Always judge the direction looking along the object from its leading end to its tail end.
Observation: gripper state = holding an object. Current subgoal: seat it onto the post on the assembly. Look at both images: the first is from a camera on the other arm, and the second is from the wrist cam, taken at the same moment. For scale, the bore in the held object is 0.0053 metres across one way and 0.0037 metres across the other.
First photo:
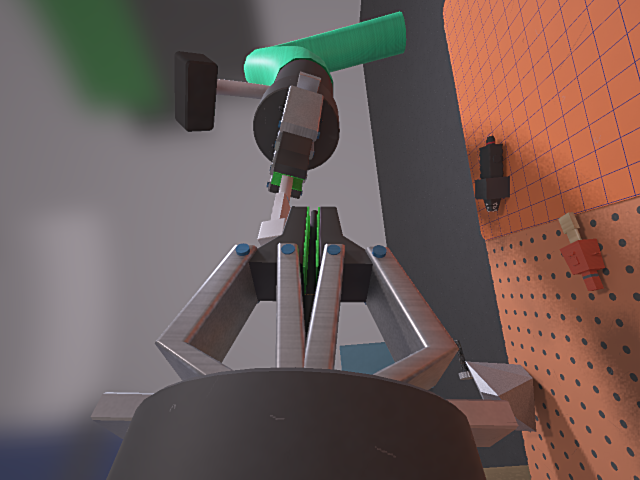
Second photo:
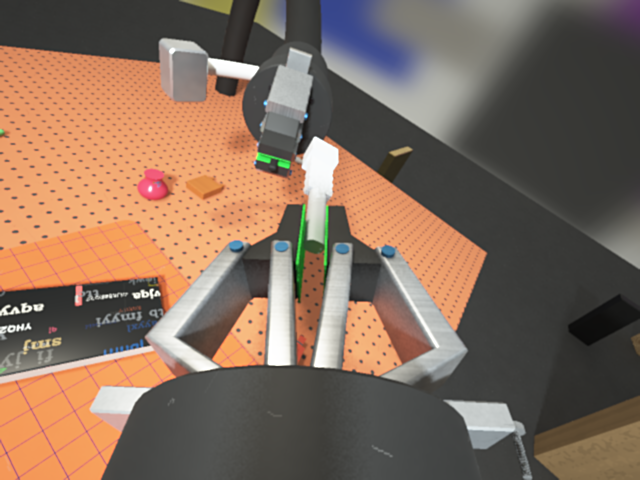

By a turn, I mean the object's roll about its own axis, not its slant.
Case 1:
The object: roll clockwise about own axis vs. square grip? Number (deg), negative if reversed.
-29

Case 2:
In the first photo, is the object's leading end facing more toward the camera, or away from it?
toward

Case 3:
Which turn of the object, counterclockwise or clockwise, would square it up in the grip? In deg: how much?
clockwise, 29°
